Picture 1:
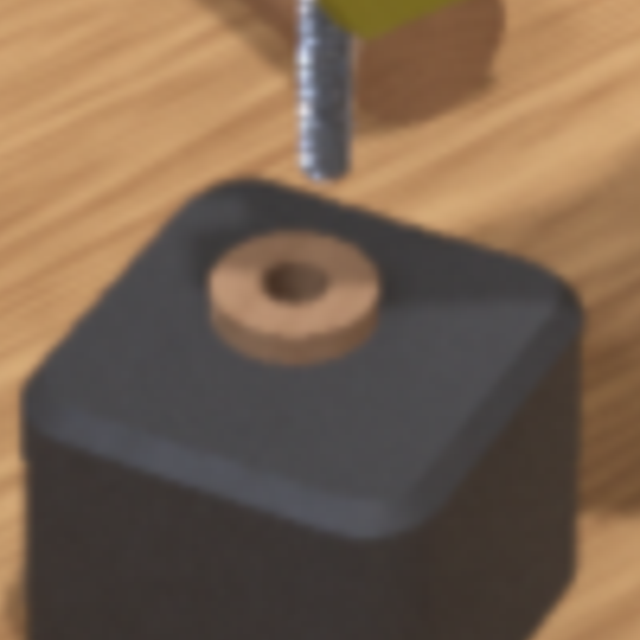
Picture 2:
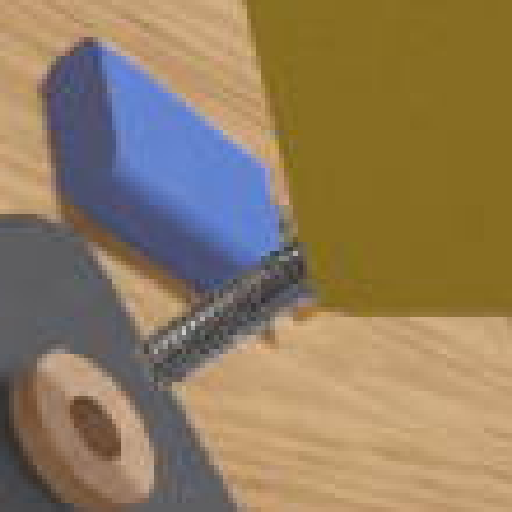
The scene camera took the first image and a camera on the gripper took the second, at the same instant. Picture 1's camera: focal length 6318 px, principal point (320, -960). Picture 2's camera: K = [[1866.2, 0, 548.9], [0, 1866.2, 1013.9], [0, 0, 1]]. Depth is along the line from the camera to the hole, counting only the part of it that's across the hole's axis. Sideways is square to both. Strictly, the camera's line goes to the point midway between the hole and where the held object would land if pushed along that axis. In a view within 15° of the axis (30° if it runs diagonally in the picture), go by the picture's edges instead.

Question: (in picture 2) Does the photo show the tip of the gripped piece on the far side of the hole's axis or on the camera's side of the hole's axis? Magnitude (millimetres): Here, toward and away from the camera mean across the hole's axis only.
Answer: camera's side, 2.7 mm
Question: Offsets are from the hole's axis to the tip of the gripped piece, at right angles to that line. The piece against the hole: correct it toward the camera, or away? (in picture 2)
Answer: away
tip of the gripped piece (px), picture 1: (326, 168)
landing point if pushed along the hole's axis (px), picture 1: (325, 266)
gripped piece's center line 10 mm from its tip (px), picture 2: (258, 296)
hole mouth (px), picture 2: (96, 427)
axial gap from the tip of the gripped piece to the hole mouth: 8.6 mm
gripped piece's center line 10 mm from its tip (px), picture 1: (326, 54)
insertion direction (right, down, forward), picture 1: [0.00, 0.90, 0.43]
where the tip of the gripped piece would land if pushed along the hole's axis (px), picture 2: (68, 421)
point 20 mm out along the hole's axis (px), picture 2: (298, 296)
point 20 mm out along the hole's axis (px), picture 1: (295, 55)
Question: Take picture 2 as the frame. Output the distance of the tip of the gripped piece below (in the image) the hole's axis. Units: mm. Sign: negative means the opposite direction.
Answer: -1.4
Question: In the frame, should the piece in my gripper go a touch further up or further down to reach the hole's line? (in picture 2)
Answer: down
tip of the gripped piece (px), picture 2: (153, 365)
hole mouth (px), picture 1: (295, 283)
